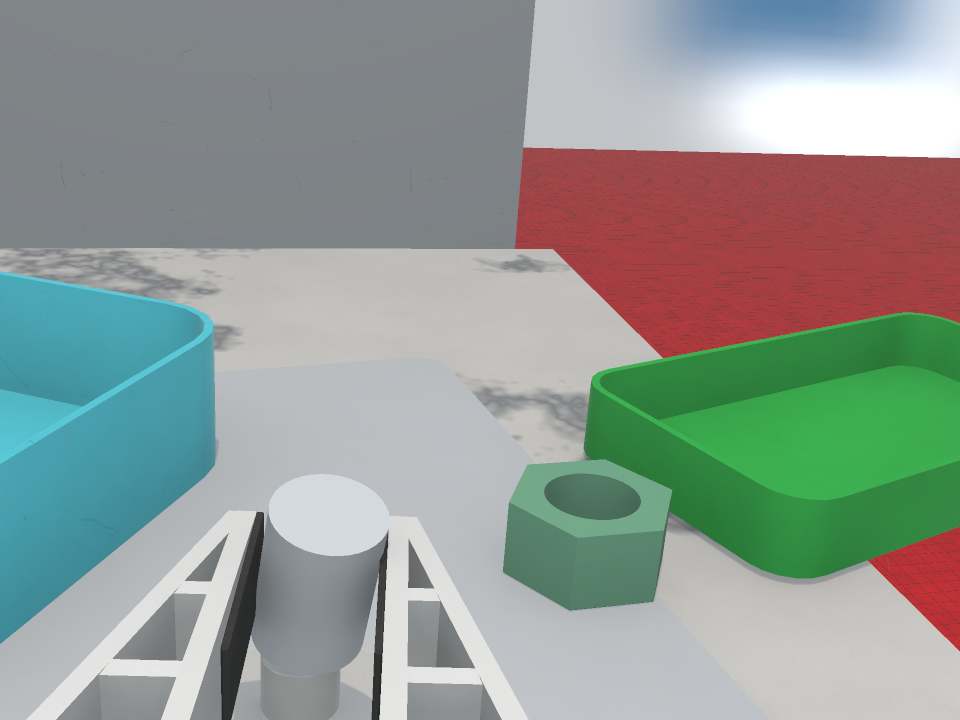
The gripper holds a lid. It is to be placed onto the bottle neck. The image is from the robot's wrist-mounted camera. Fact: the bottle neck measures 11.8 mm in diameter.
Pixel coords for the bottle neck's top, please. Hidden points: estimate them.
(300, 651)
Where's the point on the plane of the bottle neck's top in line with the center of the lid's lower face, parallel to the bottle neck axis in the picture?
(307, 651)
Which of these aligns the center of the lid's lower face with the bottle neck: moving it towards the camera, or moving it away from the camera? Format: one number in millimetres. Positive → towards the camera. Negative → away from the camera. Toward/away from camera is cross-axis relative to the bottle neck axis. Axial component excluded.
0.1
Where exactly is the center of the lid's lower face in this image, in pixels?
(307, 632)
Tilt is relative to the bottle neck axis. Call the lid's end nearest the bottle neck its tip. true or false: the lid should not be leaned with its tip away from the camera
true
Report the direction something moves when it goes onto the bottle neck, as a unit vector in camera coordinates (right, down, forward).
[-0.07, 0.93, 0.36]
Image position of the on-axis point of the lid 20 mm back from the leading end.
(326, 531)
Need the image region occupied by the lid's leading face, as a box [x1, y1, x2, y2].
[251, 591, 363, 676]
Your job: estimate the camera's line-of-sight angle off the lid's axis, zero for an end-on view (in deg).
43.2°
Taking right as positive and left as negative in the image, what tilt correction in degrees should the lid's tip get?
6.7°
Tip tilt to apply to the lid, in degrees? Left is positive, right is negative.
-6.7°
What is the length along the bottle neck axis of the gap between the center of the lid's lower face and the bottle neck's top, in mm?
3.3 mm
